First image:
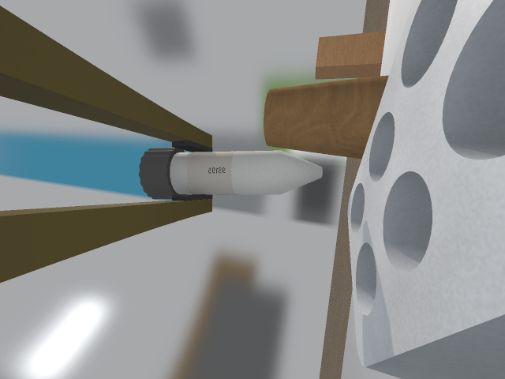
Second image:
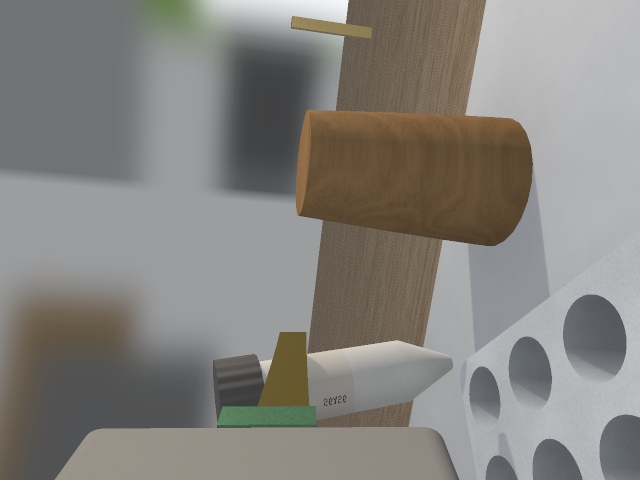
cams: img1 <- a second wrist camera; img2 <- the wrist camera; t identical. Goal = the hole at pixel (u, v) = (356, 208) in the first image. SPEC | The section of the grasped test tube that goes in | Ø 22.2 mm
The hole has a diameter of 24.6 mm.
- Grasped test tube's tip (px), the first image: (321,172)
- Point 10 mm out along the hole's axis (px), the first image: (334,205)
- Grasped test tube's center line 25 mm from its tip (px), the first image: (270,172)
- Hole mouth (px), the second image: (483,398)
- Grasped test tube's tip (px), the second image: (448,362)
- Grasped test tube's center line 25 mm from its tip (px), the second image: (389,372)
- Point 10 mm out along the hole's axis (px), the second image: (460,397)
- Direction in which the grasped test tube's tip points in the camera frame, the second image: [0.95, -0.08, 0.29]
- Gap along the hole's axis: 18.2 mm
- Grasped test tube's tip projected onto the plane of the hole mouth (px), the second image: (492,364)
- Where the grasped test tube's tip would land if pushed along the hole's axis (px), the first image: (361,175)

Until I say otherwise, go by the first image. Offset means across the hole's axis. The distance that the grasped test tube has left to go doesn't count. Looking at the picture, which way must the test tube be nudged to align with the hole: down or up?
Down

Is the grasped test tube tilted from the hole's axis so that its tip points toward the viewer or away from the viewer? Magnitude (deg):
Away, 10°

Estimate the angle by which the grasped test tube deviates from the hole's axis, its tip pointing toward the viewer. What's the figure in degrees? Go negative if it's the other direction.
-10

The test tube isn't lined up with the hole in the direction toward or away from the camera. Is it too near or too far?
Too near

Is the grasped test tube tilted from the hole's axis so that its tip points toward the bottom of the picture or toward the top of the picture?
Up

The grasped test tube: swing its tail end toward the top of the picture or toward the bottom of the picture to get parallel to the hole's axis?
Up
